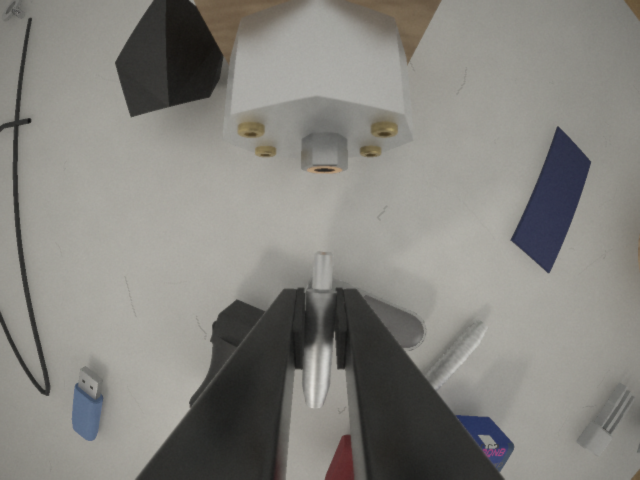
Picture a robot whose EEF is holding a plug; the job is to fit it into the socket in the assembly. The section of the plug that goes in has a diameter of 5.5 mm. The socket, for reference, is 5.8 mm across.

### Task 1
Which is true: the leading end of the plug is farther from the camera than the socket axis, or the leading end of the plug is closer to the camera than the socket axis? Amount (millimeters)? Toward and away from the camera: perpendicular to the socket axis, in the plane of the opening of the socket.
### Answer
Farther, 2.5 mm
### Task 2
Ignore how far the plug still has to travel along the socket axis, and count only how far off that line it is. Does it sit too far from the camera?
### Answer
Yes.
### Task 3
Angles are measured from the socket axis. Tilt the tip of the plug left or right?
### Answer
Left
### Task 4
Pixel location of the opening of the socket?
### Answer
(324, 170)
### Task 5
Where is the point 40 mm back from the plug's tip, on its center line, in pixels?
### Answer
(315, 384)
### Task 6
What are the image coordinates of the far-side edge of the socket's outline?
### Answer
(324, 172)
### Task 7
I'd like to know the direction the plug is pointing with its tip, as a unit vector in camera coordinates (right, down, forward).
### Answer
[0.06, -1.00, 0.01]
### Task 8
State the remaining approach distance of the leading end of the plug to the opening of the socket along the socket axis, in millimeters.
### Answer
22.2 mm
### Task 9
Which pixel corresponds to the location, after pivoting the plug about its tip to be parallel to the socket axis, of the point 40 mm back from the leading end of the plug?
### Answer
(323, 383)
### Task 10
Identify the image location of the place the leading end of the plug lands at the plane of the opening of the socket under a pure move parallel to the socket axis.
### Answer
(324, 171)
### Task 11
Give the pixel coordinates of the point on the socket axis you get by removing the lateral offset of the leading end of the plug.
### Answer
(324, 252)
